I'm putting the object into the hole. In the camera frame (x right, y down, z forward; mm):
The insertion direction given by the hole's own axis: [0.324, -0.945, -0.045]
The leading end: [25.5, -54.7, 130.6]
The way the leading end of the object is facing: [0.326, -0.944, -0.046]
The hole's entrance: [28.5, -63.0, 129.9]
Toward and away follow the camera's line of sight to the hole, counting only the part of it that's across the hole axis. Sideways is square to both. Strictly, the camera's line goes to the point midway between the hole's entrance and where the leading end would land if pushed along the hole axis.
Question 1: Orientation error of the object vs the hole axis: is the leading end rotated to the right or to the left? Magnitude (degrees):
0 degrees
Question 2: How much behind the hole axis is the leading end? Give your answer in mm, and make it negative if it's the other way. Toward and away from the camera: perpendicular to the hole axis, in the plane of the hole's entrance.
0
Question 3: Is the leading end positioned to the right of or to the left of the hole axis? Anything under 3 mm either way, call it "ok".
ok
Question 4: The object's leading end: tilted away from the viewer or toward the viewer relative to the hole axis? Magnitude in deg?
0 degrees
